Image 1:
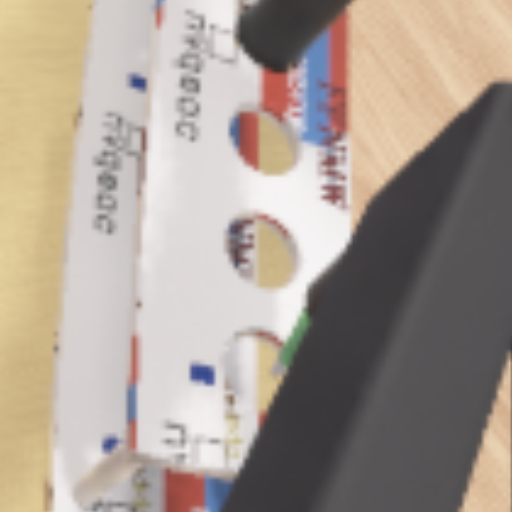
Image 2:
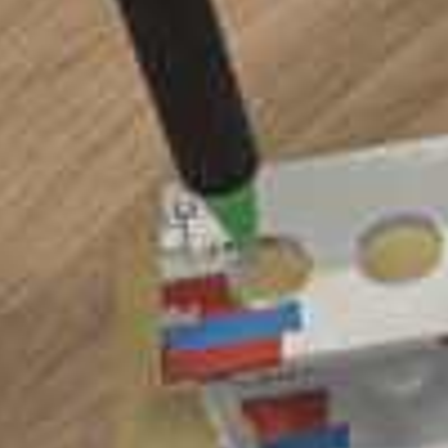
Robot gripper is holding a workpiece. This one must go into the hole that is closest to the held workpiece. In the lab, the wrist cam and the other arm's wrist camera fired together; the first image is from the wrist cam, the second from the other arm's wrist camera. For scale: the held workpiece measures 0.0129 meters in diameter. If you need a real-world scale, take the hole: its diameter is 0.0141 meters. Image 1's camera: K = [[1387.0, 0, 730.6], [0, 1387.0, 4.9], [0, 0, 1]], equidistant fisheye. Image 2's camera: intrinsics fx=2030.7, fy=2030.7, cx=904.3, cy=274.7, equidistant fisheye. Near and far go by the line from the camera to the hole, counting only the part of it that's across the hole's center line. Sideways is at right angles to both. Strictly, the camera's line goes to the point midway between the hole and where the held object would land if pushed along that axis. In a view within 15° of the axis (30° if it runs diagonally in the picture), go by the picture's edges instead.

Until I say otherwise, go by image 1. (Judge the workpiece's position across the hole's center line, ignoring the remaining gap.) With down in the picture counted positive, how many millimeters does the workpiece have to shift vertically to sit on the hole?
-1.1 mm
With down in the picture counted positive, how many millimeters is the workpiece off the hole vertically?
1.1 mm
